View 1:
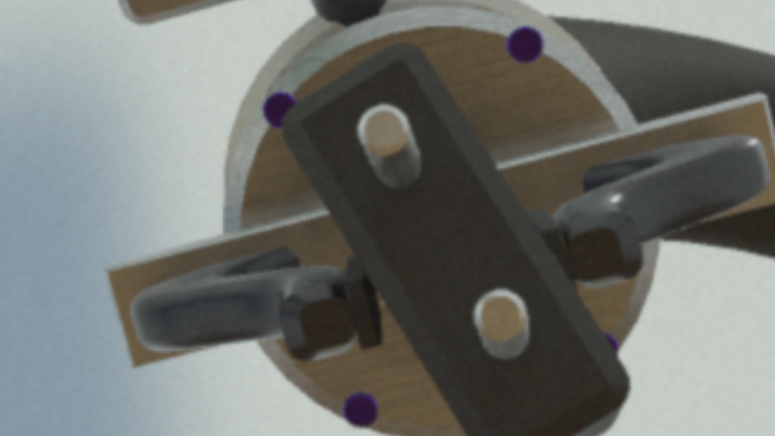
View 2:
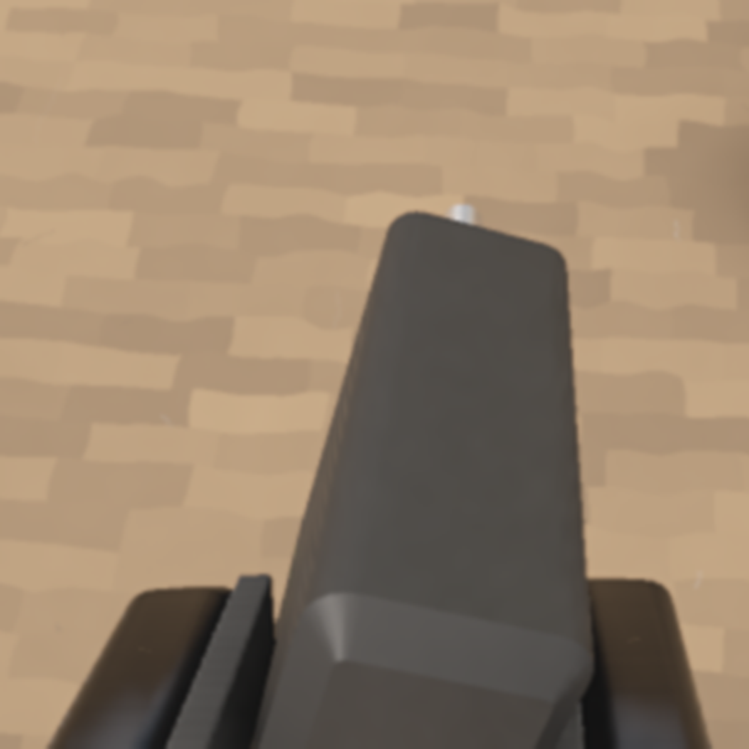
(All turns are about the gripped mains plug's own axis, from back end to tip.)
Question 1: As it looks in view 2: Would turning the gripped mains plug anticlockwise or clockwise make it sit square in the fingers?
anticlockwise
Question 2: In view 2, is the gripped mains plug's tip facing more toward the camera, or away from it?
away
